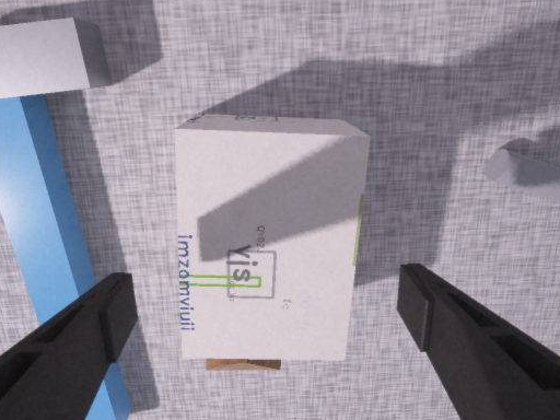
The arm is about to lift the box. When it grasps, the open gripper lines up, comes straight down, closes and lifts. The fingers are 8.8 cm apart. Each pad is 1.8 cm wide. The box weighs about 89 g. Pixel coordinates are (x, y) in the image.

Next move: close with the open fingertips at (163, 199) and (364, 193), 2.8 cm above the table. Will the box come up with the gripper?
Yes
